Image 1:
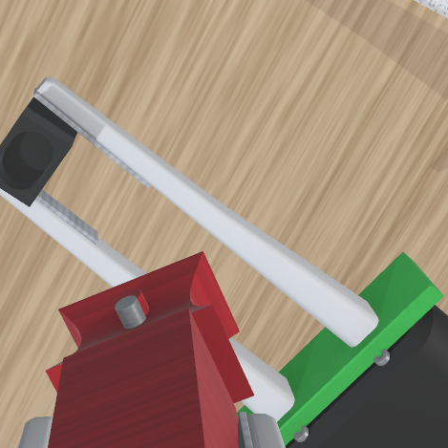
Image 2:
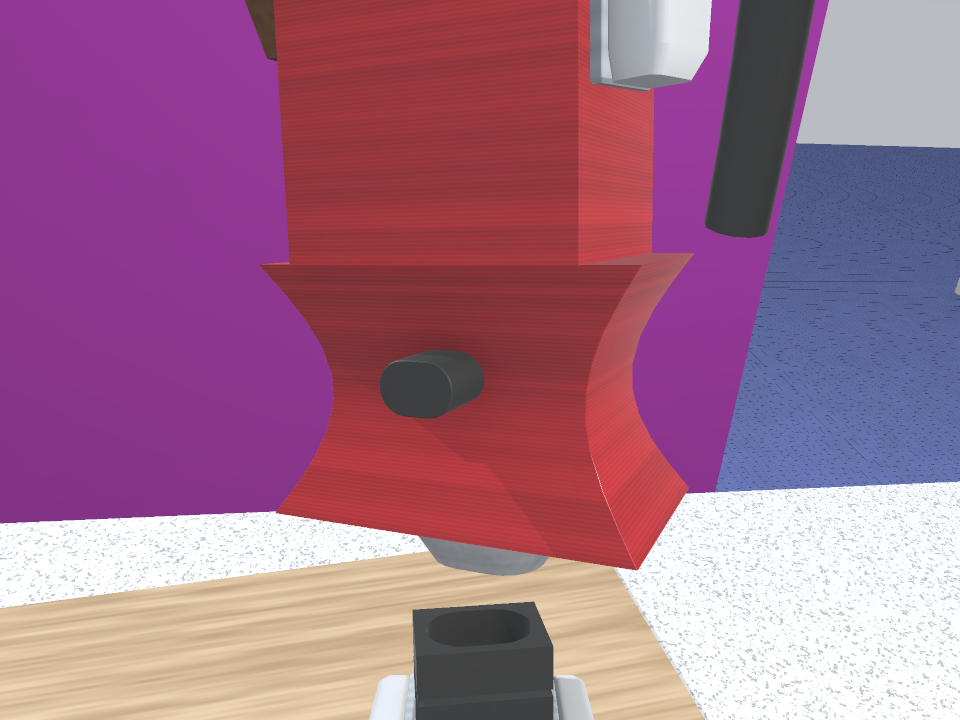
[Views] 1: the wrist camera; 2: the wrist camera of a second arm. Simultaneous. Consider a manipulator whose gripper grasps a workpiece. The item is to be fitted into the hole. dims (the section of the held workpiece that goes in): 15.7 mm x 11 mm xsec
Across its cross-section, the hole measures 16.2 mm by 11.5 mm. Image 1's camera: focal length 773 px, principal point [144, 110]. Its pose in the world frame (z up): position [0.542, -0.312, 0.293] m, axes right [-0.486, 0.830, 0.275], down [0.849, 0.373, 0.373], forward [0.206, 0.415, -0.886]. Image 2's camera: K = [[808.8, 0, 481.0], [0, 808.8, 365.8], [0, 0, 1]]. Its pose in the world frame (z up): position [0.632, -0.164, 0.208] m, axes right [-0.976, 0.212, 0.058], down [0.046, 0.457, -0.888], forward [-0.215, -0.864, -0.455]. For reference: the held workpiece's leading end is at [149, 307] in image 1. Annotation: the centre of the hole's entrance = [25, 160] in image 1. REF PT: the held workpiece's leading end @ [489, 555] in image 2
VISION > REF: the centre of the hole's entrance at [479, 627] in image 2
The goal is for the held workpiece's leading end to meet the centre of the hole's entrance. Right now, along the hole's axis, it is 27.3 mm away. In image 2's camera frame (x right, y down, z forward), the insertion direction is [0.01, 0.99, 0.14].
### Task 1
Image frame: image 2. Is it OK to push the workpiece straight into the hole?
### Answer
No. Twist the workpiece 31.6° counterclockwise, as seen from its rear end. Shift the workpiece 1 mm left and 41 mm to the far side. Then slide it straight in.
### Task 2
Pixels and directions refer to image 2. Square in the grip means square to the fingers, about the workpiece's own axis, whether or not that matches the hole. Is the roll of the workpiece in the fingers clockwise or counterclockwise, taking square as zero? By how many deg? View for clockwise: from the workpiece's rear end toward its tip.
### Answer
22.8° counterclockwise
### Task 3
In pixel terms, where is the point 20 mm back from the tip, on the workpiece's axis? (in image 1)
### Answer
[149, 357]
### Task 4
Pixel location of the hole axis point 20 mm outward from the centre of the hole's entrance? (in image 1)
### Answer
[11, 186]
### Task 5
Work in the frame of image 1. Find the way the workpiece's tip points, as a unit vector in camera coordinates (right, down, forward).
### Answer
[0.00, -0.25, 0.97]
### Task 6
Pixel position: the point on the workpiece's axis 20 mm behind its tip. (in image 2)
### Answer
[485, 351]
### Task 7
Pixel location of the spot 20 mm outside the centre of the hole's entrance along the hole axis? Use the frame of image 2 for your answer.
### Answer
[477, 499]
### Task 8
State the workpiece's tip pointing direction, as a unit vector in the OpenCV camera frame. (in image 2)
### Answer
[0.02, 0.98, 0.17]
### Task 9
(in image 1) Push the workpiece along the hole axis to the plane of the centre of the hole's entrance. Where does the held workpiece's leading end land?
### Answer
[150, 257]
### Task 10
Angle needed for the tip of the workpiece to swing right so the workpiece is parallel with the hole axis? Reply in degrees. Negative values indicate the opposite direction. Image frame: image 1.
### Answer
1.3
